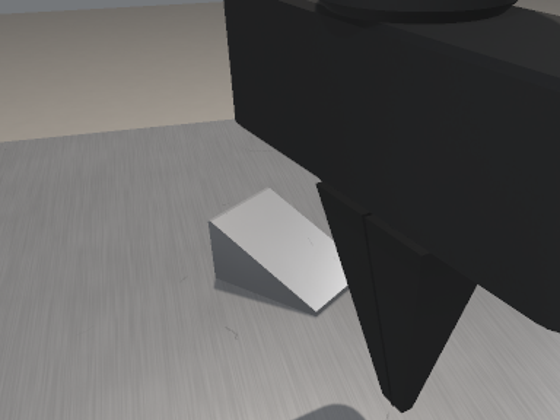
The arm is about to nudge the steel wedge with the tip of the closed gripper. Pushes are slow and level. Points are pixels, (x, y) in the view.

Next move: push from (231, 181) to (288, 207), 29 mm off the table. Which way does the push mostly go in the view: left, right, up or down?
right

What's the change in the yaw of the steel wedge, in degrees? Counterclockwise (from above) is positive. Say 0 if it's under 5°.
-30
